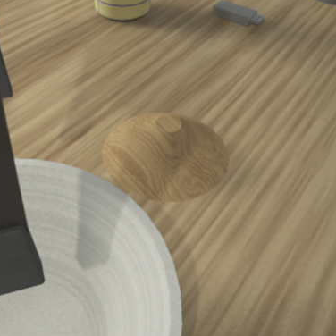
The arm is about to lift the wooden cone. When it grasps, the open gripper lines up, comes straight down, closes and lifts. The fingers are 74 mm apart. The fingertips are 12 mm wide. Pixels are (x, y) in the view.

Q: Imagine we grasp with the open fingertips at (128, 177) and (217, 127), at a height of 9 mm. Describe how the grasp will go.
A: It slips out of the fingers as they lift.
